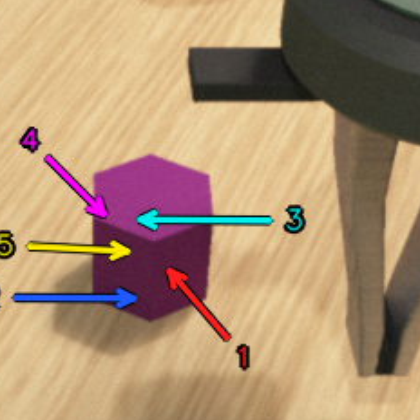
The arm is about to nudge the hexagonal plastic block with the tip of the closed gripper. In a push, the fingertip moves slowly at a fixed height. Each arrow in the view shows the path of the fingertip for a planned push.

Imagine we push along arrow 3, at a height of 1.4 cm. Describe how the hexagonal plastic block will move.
It slides, and turns counterclockwise by about 35° (seen from above).
